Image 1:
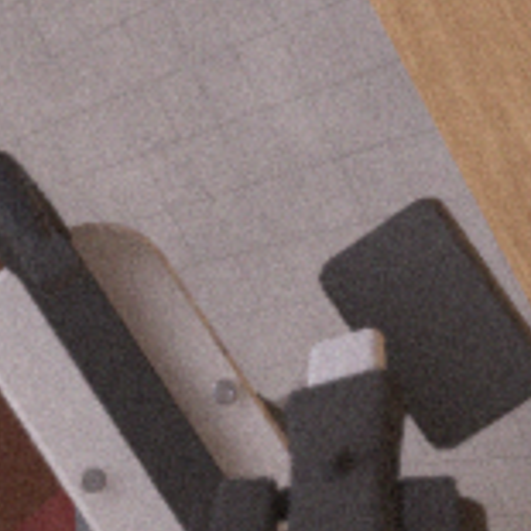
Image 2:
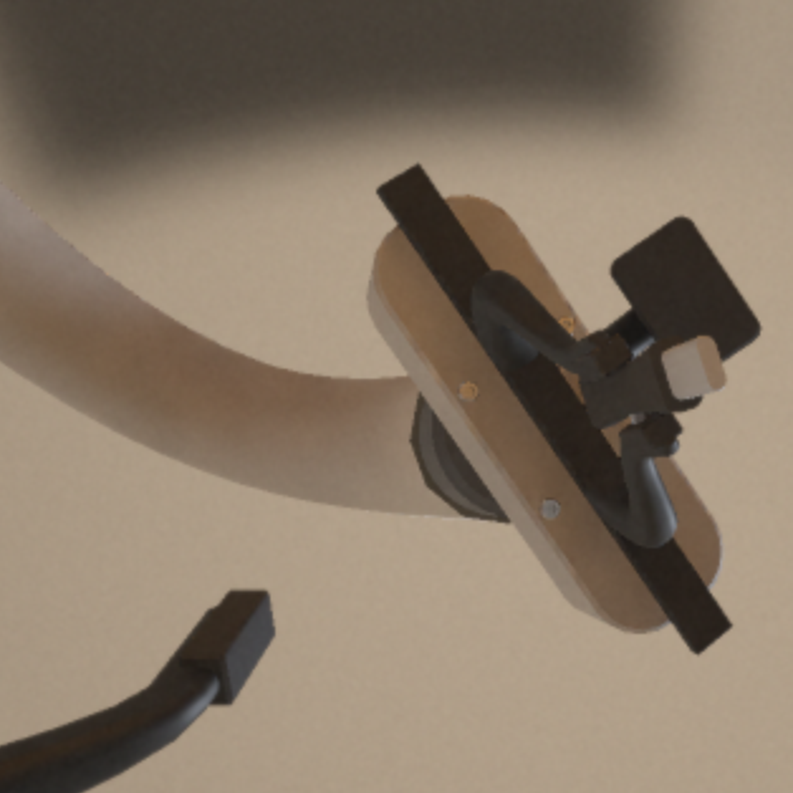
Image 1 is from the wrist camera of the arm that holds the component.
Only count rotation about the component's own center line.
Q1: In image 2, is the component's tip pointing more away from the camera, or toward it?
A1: toward

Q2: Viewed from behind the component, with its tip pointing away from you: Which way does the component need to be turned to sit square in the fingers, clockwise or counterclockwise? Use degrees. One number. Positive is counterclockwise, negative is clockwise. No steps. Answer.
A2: -16

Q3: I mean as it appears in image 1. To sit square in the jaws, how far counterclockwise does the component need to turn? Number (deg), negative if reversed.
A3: -16
